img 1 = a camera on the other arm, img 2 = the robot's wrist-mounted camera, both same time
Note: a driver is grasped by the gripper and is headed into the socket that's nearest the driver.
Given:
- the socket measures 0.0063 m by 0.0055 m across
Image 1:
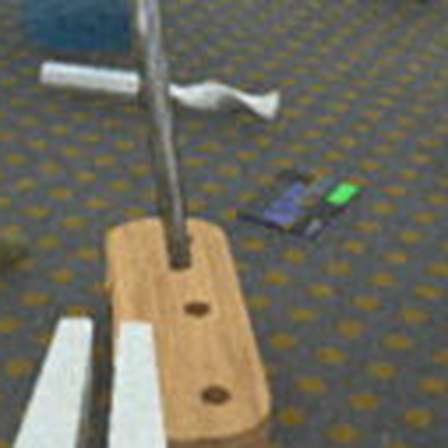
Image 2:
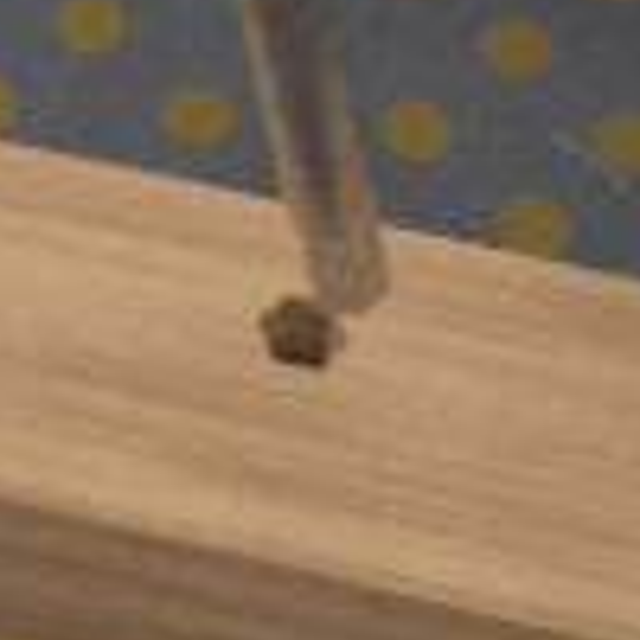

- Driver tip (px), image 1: [181, 267]
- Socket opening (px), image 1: [197, 309]
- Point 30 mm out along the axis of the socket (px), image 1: [198, 178]
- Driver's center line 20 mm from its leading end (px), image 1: [166, 169]
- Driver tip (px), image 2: [349, 284]
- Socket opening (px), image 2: [303, 332]
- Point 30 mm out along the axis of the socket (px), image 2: [357, 58]
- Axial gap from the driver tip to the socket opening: 11.8 mm
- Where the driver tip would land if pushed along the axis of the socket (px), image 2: [327, 384]
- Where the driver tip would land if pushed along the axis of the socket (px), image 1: [181, 316]
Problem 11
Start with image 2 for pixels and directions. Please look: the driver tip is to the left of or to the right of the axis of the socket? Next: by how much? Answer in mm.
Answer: 2.3 mm right
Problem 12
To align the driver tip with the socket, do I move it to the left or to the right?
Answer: Left
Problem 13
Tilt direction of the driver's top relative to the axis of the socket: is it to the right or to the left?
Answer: Left
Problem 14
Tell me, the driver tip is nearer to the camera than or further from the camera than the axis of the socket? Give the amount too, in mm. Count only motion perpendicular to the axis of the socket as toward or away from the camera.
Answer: 3.5 mm nearer
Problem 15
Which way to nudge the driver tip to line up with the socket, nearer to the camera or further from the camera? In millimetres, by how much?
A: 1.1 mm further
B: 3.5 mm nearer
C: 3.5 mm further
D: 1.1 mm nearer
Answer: C
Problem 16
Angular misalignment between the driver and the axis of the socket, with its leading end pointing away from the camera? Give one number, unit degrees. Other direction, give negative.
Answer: +7
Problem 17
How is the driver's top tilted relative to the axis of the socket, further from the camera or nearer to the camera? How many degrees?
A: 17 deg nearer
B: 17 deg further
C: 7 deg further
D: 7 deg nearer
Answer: D
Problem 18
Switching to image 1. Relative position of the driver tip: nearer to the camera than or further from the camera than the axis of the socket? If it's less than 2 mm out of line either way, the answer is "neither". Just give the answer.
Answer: Nearer
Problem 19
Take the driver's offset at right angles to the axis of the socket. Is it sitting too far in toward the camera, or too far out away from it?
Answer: Too far in toward the camera
